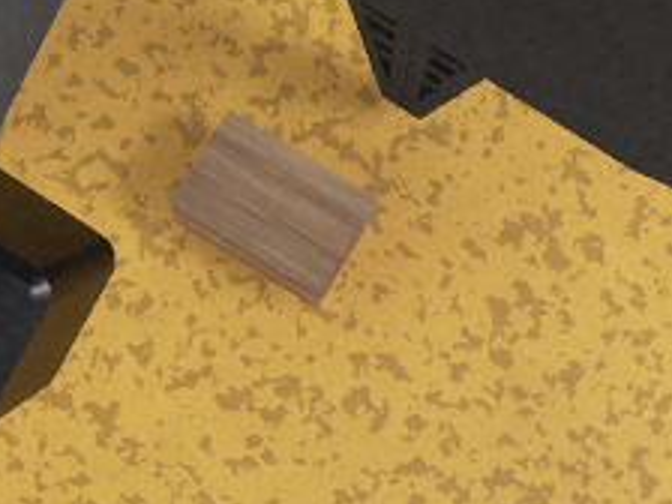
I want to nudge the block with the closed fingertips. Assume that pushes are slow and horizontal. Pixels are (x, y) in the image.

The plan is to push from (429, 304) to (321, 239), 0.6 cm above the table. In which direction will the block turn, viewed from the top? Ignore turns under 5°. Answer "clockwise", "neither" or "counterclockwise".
neither

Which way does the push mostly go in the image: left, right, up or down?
left
